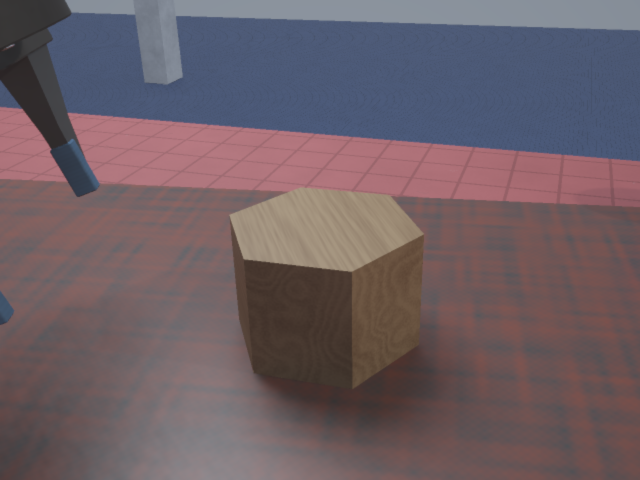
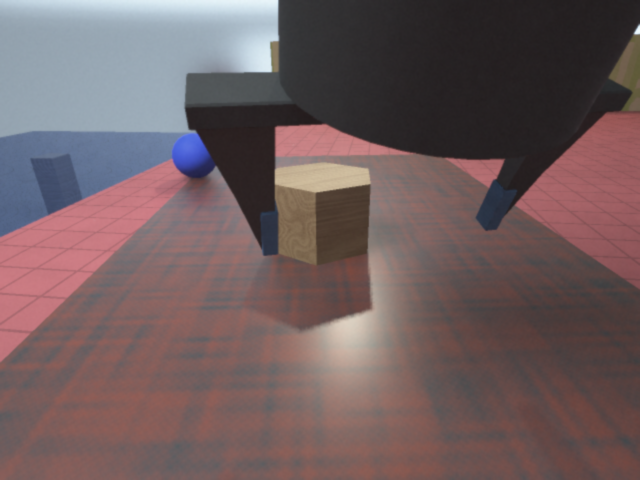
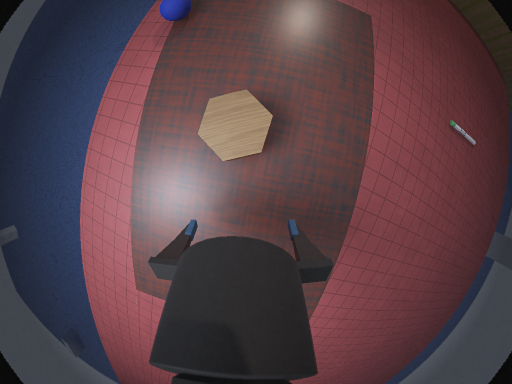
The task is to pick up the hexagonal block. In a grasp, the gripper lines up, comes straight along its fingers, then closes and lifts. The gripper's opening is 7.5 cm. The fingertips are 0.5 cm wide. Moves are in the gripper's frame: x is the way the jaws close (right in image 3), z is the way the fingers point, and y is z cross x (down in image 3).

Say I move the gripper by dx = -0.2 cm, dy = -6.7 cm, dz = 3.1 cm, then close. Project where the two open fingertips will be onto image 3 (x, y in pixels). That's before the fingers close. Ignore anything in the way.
(192, 133) and (284, 131)

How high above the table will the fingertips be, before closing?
3.0 cm

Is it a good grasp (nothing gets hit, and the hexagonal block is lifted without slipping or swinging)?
Yes
